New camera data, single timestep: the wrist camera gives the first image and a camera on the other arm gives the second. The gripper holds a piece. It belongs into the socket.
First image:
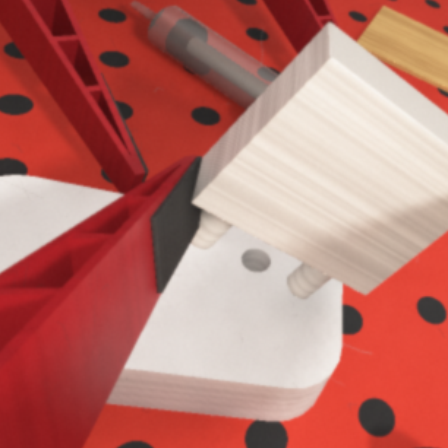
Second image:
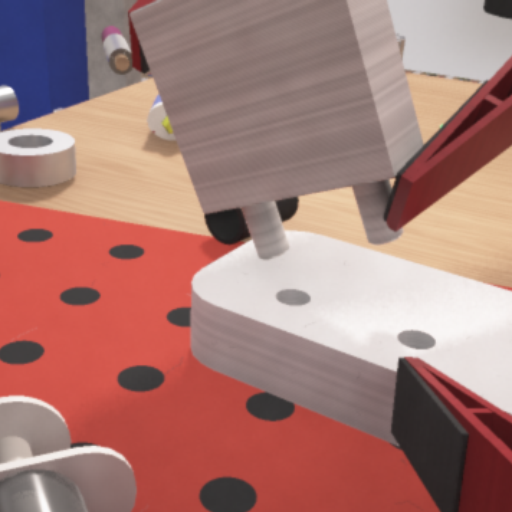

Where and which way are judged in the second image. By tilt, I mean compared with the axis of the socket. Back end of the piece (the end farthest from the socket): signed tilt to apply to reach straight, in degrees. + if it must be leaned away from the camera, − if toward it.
-5°
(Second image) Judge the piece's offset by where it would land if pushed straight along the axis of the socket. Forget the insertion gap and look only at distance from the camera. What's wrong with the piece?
Too far from the camera.
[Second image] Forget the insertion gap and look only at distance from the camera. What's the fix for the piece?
Move it toward the camera.
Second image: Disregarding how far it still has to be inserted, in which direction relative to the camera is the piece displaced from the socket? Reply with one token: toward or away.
away
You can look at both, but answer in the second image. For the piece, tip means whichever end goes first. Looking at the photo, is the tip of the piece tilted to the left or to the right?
To the right.
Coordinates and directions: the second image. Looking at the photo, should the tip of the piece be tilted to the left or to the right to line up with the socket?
To the left.
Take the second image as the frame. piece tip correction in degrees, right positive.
-23
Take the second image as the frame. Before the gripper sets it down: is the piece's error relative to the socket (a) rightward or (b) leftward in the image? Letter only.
b
